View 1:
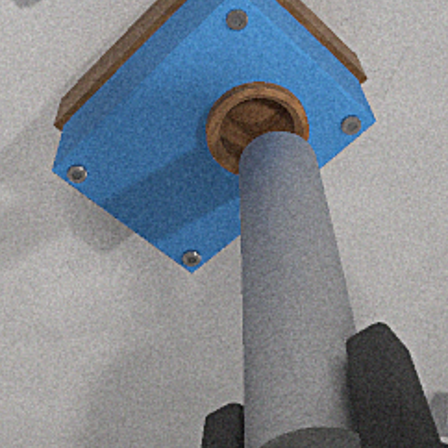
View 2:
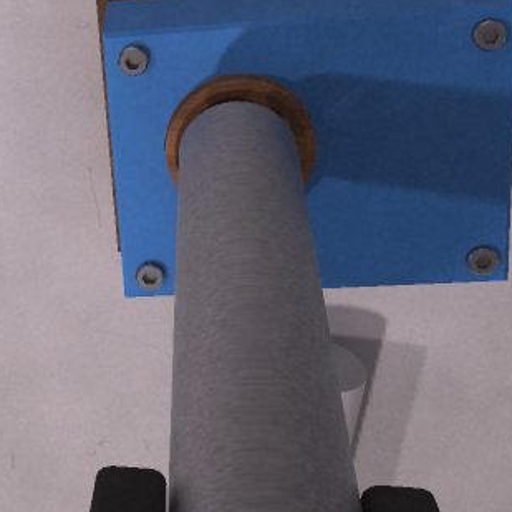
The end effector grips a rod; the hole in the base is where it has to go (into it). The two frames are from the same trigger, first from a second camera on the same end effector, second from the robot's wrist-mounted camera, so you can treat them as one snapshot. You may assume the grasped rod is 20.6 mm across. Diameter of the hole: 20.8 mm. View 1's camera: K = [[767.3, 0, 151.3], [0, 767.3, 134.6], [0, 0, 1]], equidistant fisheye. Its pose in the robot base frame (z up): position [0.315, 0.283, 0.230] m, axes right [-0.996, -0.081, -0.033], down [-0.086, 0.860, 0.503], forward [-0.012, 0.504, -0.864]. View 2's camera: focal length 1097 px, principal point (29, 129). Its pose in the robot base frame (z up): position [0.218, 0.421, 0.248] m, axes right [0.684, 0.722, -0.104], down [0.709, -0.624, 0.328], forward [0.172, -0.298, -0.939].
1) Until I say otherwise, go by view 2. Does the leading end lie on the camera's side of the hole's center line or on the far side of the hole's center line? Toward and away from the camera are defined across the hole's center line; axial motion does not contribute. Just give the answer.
Camera's side

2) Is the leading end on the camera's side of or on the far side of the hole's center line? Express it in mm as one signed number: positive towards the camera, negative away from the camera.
+4.6

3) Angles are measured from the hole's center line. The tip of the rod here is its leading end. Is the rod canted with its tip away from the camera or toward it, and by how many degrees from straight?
Tip toward the camera, 6.1°

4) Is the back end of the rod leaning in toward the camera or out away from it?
away

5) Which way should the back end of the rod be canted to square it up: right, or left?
It should be canted right.

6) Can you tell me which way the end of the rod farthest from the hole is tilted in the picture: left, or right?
Left
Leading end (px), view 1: (278, 167)
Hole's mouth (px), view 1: (258, 135)
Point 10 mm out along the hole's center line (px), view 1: (261, 154)
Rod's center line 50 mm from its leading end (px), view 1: (292, 277)
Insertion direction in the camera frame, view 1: [0.03, -0.50, 0.86]
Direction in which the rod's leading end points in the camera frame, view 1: [0.09, -0.40, 0.91]
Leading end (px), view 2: (237, 154)
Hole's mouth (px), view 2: (240, 151)
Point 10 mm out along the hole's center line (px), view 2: (244, 170)
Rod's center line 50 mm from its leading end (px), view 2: (249, 321)
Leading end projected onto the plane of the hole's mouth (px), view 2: (232, 129)
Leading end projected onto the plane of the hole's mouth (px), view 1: (273, 141)

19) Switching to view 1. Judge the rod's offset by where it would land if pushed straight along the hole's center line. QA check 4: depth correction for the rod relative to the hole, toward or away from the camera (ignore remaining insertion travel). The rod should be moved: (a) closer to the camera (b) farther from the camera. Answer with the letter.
a

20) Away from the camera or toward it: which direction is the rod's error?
Away from the camera.
